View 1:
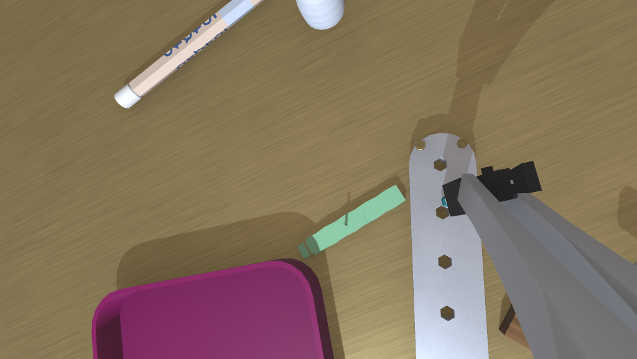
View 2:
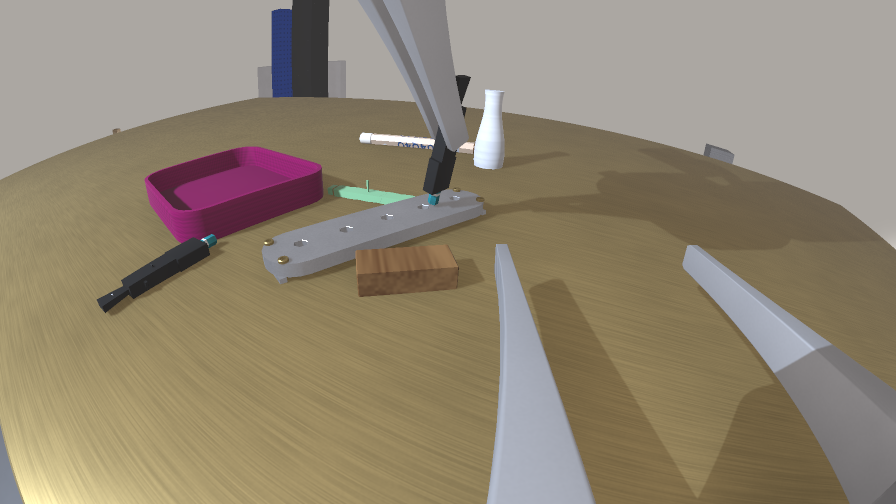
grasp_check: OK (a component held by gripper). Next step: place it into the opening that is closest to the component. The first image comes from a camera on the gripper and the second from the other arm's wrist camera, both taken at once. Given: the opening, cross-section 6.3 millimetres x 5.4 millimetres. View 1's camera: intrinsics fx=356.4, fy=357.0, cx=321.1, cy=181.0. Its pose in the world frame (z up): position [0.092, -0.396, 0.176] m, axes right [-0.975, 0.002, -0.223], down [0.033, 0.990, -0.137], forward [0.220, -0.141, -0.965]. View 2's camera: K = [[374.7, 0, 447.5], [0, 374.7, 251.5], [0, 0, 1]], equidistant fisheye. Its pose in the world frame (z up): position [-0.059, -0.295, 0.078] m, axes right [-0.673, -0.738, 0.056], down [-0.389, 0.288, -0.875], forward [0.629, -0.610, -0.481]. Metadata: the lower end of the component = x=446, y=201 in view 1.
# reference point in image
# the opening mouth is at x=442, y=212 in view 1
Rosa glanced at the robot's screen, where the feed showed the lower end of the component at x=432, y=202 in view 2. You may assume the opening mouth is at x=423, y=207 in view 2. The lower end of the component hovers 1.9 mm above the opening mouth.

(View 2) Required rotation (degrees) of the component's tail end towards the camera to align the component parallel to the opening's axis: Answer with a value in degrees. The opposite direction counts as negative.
-9

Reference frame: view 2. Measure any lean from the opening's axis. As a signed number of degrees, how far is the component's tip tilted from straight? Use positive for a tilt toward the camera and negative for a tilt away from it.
-9°

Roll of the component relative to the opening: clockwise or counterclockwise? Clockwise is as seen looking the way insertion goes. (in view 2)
Counterclockwise

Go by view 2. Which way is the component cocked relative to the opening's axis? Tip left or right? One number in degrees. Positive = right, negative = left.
-9

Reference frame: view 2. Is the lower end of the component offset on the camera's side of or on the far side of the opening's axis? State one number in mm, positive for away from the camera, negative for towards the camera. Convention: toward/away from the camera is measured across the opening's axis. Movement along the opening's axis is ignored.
1.7

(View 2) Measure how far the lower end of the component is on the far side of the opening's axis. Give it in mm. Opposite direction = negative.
1.7

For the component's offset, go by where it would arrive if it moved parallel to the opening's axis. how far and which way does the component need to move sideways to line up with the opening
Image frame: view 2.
4.7 mm left
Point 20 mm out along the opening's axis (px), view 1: x=447, y=209
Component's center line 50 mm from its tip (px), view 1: x=503, y=184
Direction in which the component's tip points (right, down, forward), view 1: [0.00, 0.15, 0.99]
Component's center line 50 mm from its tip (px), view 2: x=455, y=107
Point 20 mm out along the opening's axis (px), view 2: x=424, y=168
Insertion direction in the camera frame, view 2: [-0.06, 0.87, 0.48]
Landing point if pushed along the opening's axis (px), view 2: x=432, y=206
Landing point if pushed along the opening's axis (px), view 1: x=446, y=201

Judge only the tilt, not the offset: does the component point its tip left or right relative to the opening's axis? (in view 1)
Left

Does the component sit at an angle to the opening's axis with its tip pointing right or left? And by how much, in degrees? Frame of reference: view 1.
Left, 13 deg
